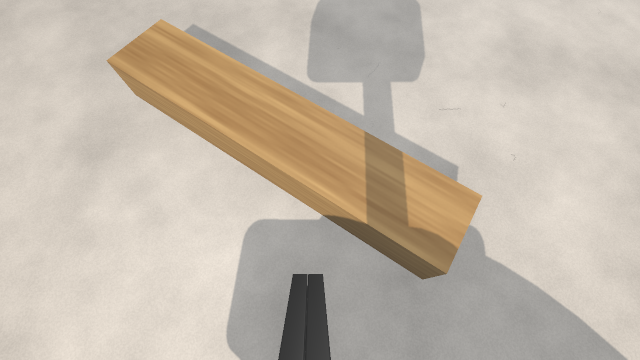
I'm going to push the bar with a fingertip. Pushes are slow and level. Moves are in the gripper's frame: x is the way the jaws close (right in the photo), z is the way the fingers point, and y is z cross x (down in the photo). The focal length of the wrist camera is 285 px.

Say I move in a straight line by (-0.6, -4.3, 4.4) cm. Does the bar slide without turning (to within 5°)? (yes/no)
no

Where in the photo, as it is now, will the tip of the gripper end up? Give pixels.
(298, 157)

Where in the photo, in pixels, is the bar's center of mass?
(279, 136)

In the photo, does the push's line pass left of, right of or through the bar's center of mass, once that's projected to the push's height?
Right of it

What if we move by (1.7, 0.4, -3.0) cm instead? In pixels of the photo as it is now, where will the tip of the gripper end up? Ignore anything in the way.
(354, 353)

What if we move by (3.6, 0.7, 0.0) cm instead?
(387, 295)

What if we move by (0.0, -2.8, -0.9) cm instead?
(307, 239)

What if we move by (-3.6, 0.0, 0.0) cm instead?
(224, 282)
